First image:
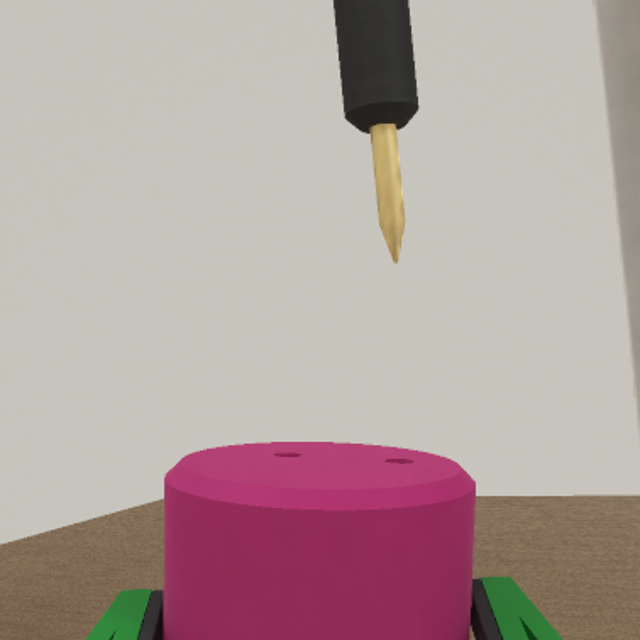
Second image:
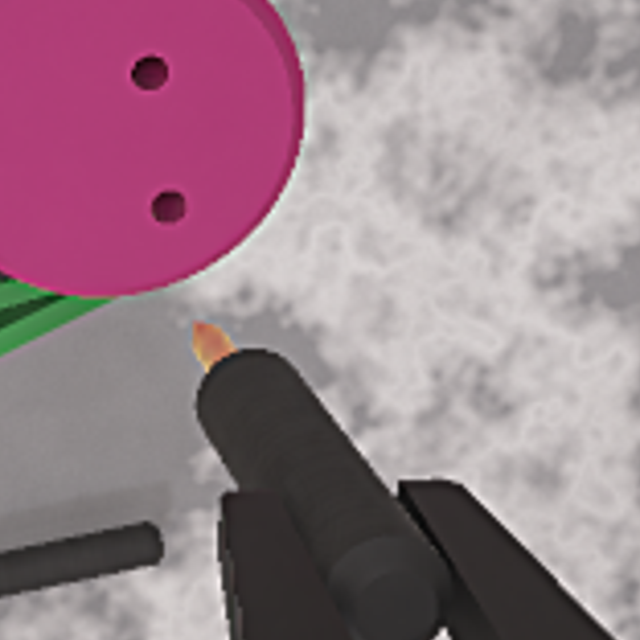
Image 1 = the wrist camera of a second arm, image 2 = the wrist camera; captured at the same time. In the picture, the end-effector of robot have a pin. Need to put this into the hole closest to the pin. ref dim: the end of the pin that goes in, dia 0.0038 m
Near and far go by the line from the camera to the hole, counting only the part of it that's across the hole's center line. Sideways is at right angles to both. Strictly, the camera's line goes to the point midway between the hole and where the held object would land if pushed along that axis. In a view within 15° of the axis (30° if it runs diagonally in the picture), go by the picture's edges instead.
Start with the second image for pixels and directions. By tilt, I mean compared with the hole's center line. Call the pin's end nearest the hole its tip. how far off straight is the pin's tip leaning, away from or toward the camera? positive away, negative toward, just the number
+7°
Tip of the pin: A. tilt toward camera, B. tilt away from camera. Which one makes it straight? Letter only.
A
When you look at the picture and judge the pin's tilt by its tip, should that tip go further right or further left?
The tip should go further right.
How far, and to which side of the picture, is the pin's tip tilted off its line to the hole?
4° to the left
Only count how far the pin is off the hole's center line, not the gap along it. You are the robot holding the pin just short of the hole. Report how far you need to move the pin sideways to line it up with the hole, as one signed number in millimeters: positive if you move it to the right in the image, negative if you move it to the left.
+2.6 mm
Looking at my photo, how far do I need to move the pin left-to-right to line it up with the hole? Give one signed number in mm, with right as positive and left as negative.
+2.6 mm
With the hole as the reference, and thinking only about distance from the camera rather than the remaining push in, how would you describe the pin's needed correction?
Further from the camera
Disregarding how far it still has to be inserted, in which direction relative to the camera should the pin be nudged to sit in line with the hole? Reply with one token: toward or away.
away
